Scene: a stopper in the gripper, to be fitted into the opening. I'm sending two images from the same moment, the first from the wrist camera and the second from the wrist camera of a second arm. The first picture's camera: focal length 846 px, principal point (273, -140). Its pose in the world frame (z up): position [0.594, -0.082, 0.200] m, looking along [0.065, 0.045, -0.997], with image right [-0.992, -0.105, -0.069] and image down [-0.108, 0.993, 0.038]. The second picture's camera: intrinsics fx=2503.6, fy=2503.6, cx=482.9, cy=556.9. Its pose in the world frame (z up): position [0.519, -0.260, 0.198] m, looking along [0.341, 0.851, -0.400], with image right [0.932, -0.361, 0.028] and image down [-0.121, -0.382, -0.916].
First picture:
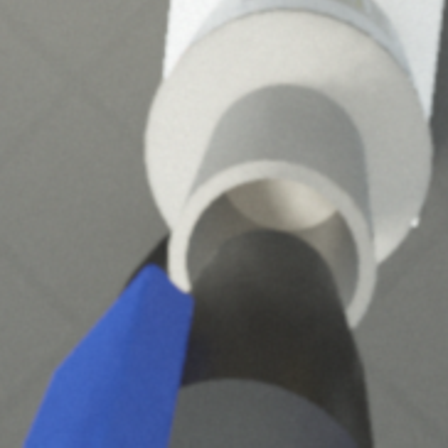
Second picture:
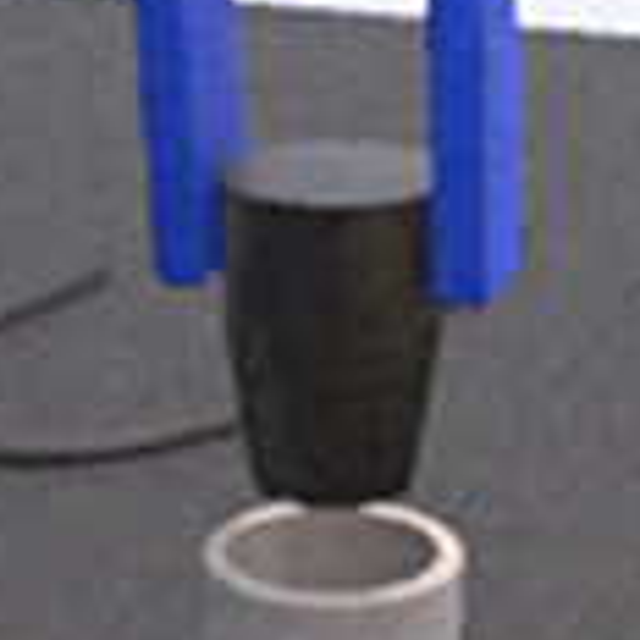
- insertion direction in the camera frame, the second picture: [-0.03, 0.92, 0.40]

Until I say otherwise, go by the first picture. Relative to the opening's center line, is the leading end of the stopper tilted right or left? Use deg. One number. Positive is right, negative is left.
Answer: 0

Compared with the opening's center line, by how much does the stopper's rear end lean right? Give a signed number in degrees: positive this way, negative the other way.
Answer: 0

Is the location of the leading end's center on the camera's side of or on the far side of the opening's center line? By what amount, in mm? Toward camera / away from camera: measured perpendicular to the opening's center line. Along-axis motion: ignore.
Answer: 0 mm
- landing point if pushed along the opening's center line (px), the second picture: (332, 550)
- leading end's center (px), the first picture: (267, 297)
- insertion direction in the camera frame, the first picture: [0.07, -0.04, 1.00]
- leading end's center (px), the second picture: (332, 479)
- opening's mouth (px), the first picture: (271, 264)
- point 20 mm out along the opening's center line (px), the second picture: (333, 374)
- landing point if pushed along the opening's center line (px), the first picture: (272, 263)
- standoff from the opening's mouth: 8 mm
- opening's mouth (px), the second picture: (333, 549)
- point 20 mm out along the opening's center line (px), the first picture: (258, 358)
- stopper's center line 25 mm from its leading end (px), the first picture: (247, 444)
